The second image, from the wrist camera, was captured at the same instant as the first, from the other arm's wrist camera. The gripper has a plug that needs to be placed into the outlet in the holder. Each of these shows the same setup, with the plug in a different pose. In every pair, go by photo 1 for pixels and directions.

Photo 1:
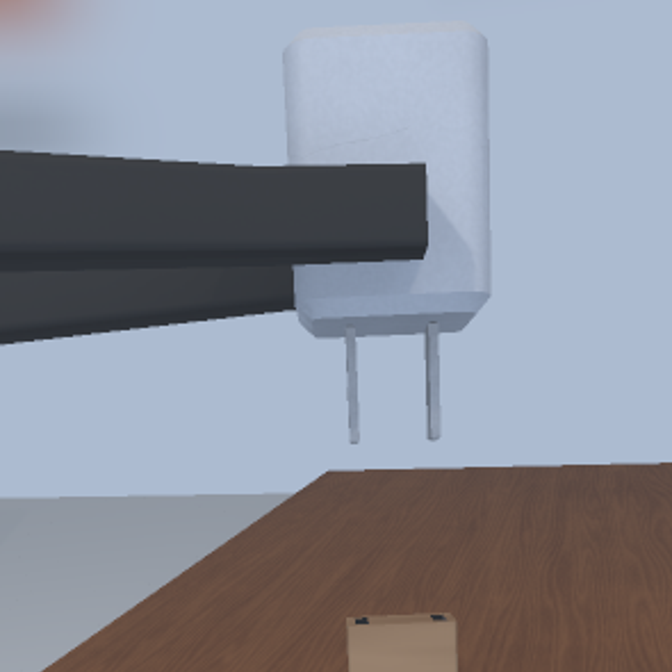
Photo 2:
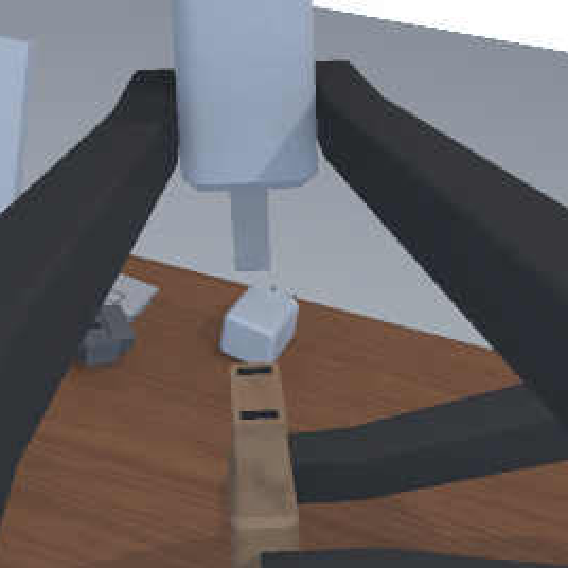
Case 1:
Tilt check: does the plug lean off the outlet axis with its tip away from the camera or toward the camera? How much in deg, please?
0 degrees
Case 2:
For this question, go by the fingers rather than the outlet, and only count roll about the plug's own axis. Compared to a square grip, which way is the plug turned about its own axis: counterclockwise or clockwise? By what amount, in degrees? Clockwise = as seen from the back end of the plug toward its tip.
0 degrees
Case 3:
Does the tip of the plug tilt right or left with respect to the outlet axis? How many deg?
0 degrees
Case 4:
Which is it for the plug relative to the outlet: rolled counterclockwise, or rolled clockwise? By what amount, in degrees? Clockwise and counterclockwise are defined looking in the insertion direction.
0 degrees
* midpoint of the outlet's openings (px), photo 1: (399, 619)

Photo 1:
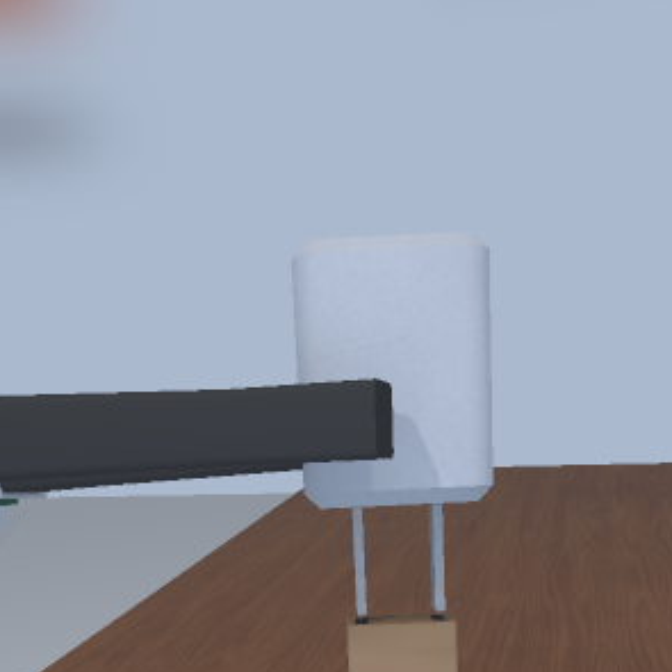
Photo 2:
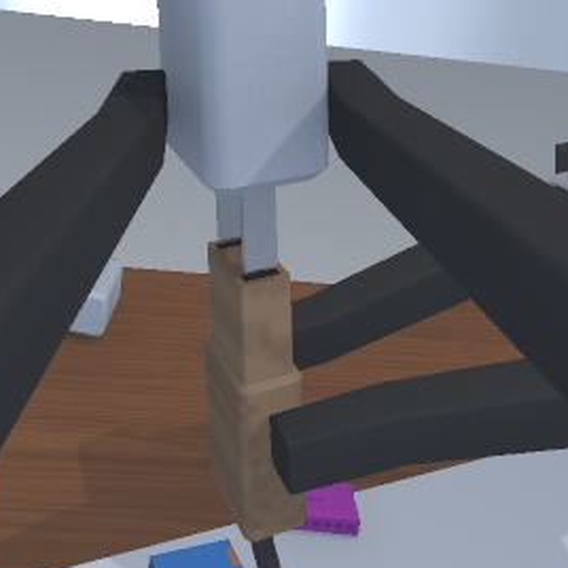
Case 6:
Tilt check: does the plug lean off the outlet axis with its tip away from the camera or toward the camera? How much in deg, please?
0 degrees
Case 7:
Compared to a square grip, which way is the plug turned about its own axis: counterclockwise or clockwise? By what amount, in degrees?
counterclockwise, 19 degrees
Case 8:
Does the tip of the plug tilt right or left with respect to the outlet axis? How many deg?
0 degrees
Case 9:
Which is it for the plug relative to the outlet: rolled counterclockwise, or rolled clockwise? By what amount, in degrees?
0 degrees
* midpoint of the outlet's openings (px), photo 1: (399, 619)

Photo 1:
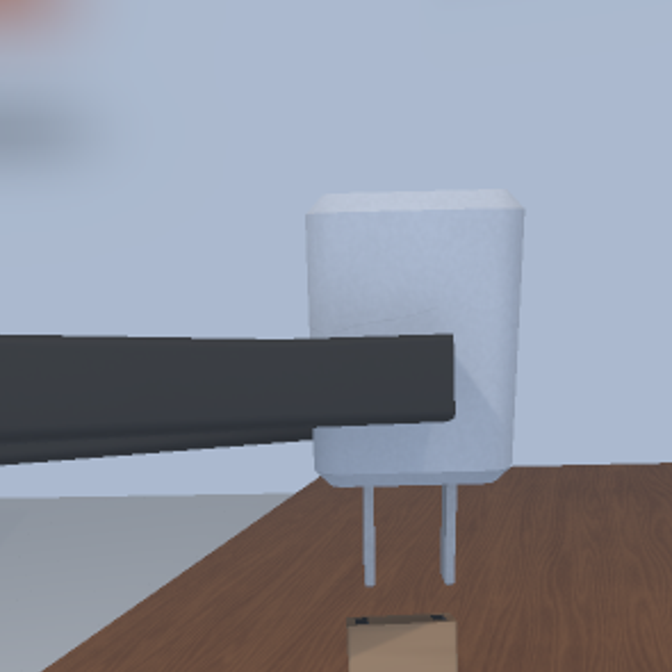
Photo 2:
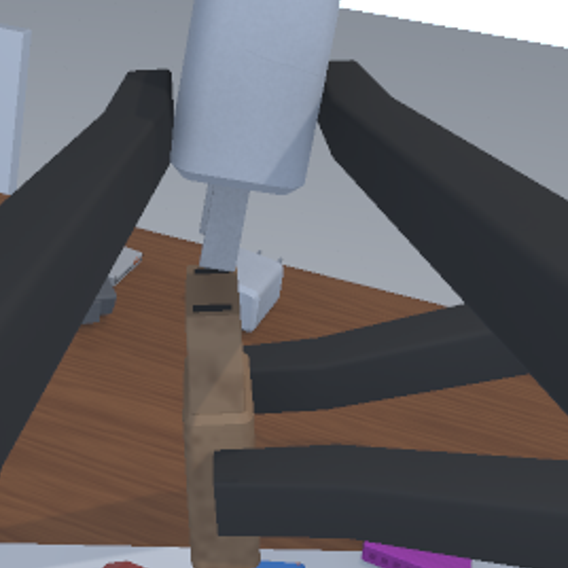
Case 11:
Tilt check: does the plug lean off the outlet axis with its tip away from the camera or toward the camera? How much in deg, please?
away, 12 degrees
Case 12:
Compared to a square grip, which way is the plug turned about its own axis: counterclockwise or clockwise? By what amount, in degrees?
0 degrees
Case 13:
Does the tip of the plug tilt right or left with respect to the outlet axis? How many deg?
left, 2 degrees
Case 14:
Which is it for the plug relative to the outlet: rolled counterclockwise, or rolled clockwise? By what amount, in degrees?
0 degrees
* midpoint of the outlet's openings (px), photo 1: (399, 619)
